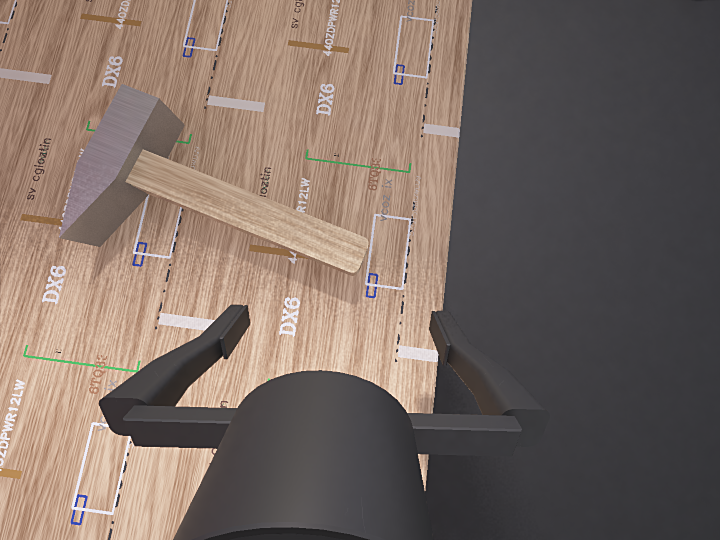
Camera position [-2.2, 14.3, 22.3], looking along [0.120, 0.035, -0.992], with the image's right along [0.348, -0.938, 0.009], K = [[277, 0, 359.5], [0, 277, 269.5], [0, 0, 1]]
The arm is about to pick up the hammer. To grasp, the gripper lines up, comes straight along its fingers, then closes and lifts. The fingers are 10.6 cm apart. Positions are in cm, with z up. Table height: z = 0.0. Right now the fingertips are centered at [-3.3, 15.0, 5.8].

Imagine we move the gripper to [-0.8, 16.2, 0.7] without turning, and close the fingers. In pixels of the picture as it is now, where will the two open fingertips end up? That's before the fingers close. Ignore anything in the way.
[272, 276] and [408, 280]

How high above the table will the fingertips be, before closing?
0.7 cm

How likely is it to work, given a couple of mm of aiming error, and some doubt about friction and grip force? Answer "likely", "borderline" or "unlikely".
unlikely

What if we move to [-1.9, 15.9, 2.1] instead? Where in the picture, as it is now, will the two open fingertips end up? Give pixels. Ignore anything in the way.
[265, 291] and [411, 295]

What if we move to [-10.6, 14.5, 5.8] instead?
[205, 442] and [396, 448]

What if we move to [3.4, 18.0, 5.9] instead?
[246, 194] and [418, 200]

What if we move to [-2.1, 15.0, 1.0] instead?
[280, 297] and [418, 301]

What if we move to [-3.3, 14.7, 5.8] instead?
[254, 316] and [434, 321]

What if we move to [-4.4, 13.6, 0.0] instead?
[287, 332] and [422, 335]

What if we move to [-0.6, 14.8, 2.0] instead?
[286, 278] and [431, 283]

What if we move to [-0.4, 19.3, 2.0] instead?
[230, 255] and [373, 260]
